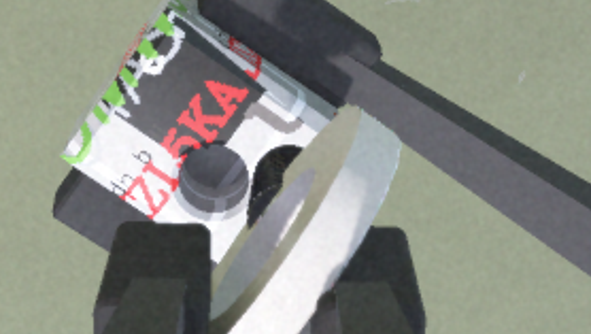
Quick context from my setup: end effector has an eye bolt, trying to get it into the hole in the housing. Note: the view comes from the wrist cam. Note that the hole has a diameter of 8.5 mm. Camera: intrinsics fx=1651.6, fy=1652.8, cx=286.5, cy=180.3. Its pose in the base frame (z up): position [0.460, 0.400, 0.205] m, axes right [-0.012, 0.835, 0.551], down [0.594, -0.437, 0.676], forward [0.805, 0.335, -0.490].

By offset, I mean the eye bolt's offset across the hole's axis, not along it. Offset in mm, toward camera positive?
4.5 mm
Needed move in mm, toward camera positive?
-4.5 mm
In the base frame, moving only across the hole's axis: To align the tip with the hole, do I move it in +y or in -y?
-y
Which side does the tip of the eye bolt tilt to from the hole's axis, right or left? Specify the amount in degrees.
Right, 2°
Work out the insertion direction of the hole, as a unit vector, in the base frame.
[0.60, 0.44, -0.67]
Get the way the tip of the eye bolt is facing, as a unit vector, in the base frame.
[0.60, 0.47, -0.65]
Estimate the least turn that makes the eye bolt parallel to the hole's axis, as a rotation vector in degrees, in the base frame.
[-2, 1, -1]
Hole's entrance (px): (213, 181)
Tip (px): (288, 177)
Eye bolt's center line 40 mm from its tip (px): (276, 309)
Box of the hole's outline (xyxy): [177, 146, 249, 215]
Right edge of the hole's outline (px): (249, 182)
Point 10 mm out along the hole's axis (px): (210, 206)
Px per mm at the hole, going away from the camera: 8.1
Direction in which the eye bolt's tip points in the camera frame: [0.03, -0.29, 0.96]
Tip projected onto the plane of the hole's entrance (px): (287, 147)
